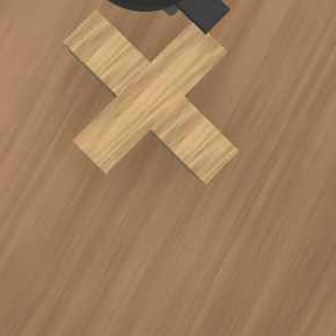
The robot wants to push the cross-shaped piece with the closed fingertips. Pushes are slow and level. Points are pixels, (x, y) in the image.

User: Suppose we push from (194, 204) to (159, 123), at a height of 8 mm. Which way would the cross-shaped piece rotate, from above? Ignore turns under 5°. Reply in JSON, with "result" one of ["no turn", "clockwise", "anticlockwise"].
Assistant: {"result": "anticlockwise"}
